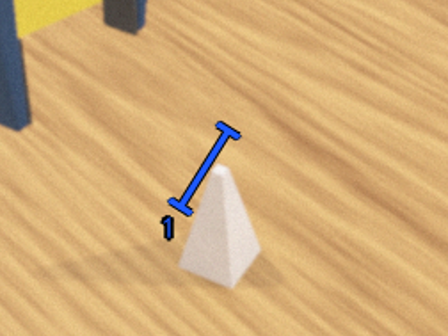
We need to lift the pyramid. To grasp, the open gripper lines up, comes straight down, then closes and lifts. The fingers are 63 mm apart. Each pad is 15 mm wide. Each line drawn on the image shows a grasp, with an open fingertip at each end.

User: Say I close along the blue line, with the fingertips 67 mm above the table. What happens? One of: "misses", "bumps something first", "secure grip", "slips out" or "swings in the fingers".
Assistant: misses
